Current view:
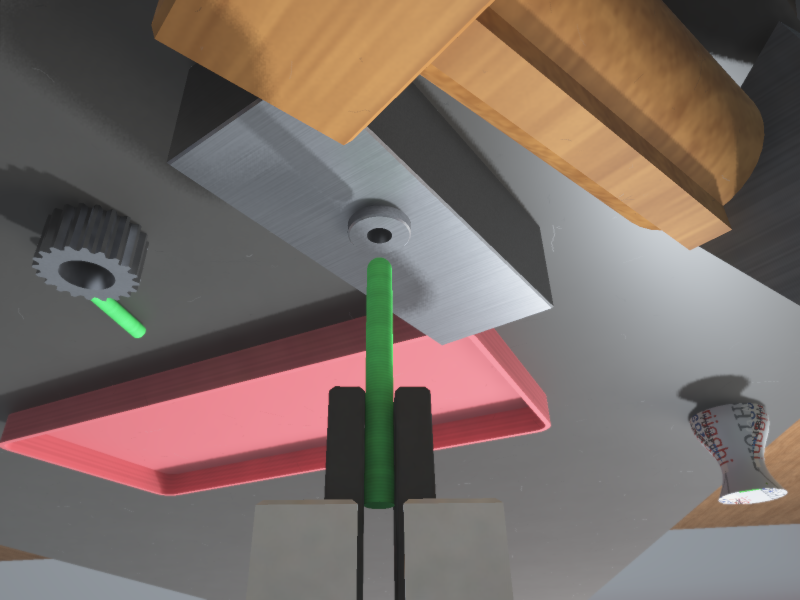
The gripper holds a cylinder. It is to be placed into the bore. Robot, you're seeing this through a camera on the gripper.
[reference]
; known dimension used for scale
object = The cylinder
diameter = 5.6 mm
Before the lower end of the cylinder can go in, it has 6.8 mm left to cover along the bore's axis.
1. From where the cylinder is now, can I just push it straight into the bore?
Yes. It's lined up and straight, so slide it straight in.
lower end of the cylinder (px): x=379, y=259
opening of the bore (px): x=379, y=235
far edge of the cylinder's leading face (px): x=379, y=263
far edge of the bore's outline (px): x=379, y=243
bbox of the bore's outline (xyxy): [366, 227, 392, 243]
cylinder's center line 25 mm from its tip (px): x=379, y=359
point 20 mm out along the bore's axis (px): x=379, y=309
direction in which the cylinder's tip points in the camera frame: [-0.02, -0.85, 0.52]
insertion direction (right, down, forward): [-0.02, -0.85, 0.52]
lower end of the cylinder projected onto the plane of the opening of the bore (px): x=379, y=235
